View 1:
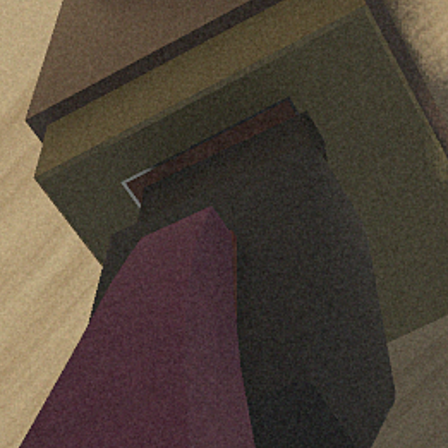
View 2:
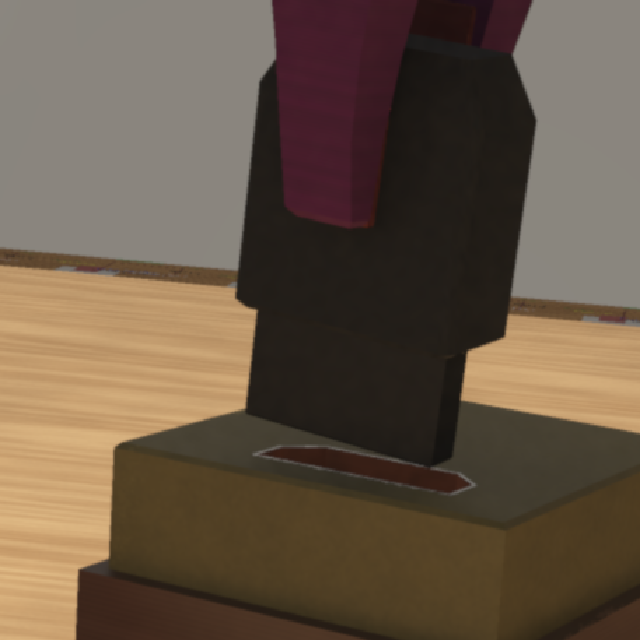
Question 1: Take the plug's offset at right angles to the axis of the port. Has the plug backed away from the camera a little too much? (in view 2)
Yes
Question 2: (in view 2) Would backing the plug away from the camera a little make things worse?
Yes
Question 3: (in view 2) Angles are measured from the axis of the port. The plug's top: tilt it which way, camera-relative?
Away from the camera.
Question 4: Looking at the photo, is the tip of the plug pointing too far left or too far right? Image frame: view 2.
It's pointing too far left.
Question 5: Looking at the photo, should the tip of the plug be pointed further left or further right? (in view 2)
It should be pointed further right.
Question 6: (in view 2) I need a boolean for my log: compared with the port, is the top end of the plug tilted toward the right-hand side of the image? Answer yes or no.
yes
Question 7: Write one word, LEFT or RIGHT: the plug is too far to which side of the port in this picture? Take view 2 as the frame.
LEFT
